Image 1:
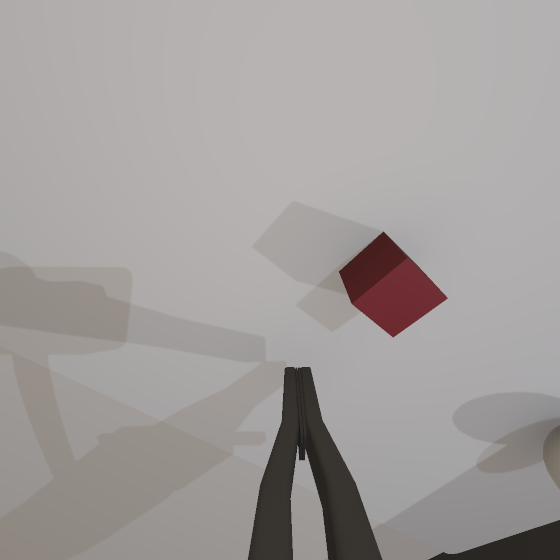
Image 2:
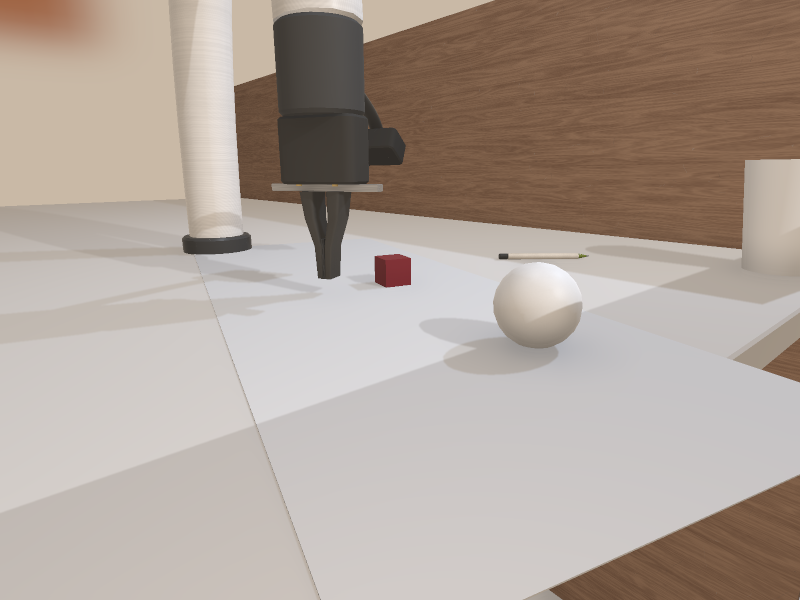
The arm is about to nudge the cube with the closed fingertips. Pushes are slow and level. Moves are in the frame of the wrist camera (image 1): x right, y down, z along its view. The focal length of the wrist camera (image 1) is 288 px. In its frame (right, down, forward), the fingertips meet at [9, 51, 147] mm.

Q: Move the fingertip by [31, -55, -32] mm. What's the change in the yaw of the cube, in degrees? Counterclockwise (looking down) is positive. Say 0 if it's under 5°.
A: -48
